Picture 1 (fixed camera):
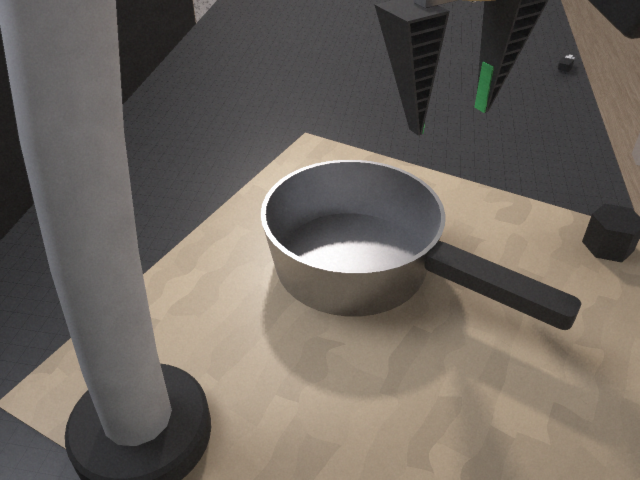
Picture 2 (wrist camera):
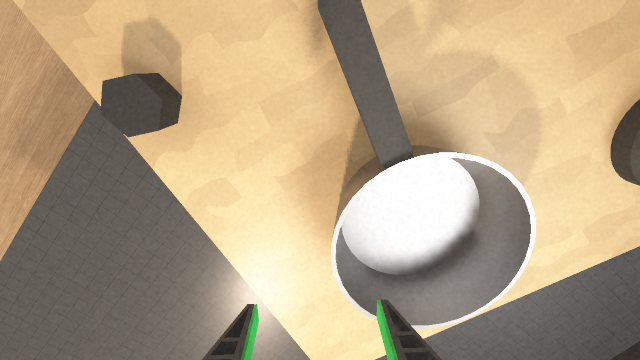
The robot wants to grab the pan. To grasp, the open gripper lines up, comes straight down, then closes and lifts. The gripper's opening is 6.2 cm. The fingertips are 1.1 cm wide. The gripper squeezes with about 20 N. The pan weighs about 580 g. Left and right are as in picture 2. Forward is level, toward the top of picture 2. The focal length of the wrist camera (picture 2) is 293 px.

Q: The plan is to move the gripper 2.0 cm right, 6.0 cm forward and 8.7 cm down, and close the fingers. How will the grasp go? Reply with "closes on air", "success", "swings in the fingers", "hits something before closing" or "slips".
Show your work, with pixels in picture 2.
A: Open fingertips: (300, 155) and (385, 153)
Their height above the table: 3.0 cm
Way in: a finger hits the pan at (396, 164).
Answer: hits something before closing

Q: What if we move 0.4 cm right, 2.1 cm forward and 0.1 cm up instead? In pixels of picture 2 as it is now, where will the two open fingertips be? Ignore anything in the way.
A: (263, 280) and (388, 276)

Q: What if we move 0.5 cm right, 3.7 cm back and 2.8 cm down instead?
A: (276, 323) and (371, 320)

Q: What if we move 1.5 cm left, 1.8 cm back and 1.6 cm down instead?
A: (238, 314) and (343, 311)

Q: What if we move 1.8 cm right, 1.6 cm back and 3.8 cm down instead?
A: (297, 286) and (390, 283)
